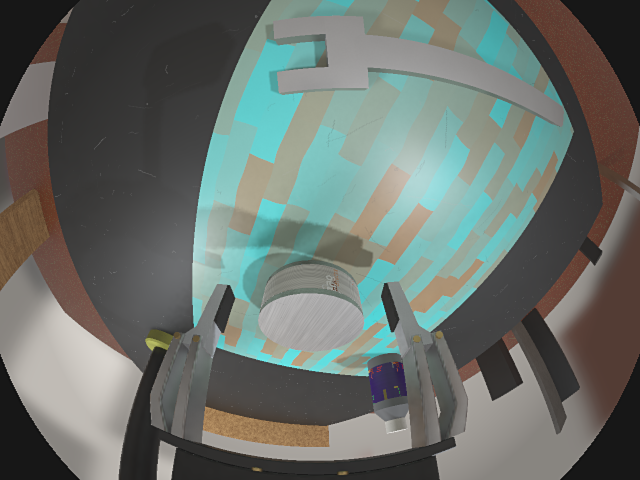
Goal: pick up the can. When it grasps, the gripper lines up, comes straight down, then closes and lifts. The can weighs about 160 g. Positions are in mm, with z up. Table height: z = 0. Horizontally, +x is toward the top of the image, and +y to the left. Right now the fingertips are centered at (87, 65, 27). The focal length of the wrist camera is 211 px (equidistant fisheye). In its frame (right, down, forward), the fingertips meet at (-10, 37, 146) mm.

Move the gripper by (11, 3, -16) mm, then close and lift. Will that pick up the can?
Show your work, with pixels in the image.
Open fingertips: (232, 266) and (376, 264)
Their height above the table: 11 mm
Way in: clear.
The fingers overlap it by 24 mm from their tips.
They only catch its edge, so the first finger pushes it aside.
Answer: No

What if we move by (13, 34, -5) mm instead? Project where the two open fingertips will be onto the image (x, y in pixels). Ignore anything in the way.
(192, 272) and (336, 273)

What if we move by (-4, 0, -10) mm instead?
(237, 285) and (378, 283)
